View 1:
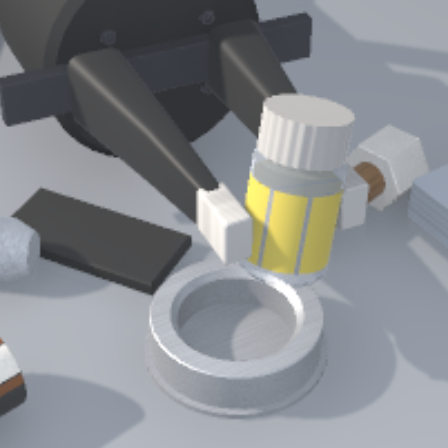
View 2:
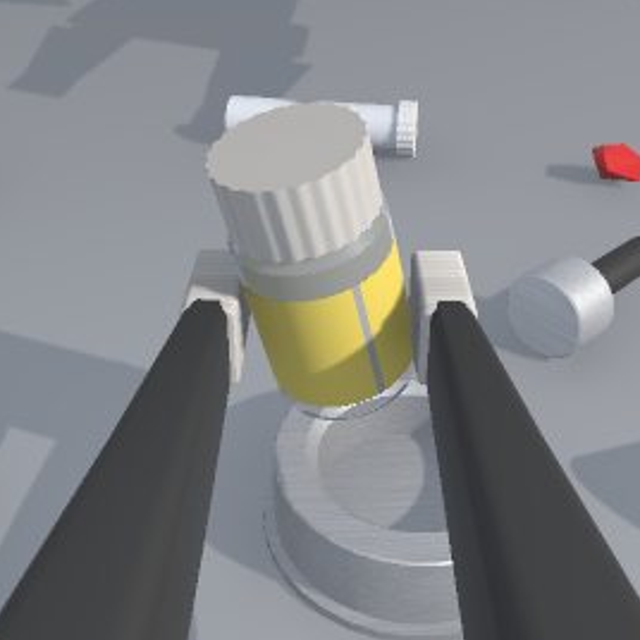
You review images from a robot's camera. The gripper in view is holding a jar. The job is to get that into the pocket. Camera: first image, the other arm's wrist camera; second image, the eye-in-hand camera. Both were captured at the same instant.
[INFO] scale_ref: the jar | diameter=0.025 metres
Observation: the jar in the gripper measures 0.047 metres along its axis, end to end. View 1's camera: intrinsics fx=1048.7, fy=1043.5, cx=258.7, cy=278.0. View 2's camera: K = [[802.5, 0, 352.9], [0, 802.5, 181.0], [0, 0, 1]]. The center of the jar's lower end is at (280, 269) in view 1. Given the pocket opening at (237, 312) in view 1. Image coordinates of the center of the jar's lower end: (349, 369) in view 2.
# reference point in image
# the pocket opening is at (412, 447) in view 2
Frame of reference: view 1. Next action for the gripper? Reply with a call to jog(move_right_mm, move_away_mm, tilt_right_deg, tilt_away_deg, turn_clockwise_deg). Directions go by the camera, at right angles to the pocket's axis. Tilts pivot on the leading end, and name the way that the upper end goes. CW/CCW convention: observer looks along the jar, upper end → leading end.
jog(-11.5, -3.0, -6, -14, 0)
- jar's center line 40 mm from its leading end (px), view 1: (305, 134)
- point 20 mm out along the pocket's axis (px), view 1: (238, 260)
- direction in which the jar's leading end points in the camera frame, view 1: [-0.15, 0.87, 0.46]
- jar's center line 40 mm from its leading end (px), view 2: (296, 182)
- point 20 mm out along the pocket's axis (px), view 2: (418, 355)
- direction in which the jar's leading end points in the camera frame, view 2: [0.19, 0.82, 0.55]
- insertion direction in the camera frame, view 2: [-0.02, 0.91, 0.41]
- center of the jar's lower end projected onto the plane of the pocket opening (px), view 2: (347, 436)
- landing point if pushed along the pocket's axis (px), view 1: (277, 307)
